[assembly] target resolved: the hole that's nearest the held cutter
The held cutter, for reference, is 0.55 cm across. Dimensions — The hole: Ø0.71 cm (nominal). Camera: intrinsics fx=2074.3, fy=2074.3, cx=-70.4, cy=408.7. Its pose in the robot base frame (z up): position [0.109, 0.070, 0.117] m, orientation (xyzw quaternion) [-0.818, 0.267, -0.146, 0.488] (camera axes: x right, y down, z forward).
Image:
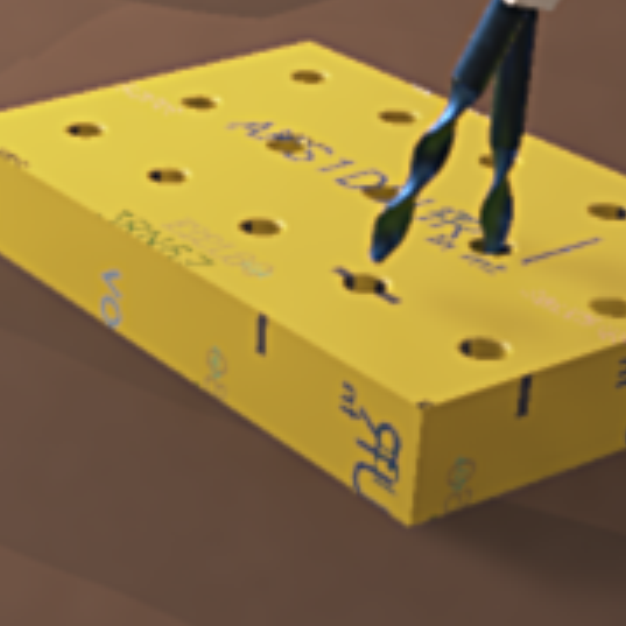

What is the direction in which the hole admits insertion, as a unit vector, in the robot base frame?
[0.00, 0.00, -1.00]

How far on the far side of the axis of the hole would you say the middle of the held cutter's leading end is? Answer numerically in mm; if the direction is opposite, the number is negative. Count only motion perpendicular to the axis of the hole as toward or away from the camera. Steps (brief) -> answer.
Bottom at (375, 255), hole at (366, 283)
Gap along the axis ≈ 5.0 mm
Pushed straight in, it lands at (373, 284)
Its miss has a component of 0.5 px closer to the camera
Scale that way ≈ 2.73 px/mm
Offset = 0.5 / 2.73 = 0.2 mm
=> -0.2

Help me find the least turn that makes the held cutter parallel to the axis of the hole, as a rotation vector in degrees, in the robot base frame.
[-18, -10, 0]

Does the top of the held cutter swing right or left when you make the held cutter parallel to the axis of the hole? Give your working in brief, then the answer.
Bottom at (375, 255)
30 mm back along its center line: (463, 92)
If it were straight, that would be at (392, 69)
The difference has a component of 72.7 px right
At about 7.01 px/mm, that's 72.7 / 7.01 = 10.4 mm
Its top leans asin(10.4 / 30) = 20° that way, so its bottom points left
=> Left

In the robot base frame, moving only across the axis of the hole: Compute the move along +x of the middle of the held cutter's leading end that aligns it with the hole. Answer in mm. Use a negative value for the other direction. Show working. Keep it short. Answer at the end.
Move right ≈ -1.1 mm, along [0.67, -0.74, 0.00]
Move farther from the camera ≈ 0.2 mm, along [0.74, 0.67, 0.00]
x: -1.1 × 0.67 + 0.2 × 0.74 = -0.6 mm
=> -0.6

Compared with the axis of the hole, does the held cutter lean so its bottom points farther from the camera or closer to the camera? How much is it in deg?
5 deg farther
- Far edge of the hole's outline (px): (366, 274)
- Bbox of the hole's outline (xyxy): [342, 274, 389, 293]
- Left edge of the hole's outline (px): (342, 282)
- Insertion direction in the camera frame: [0.02, 0.88, 0.48]
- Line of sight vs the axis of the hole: 65 deg
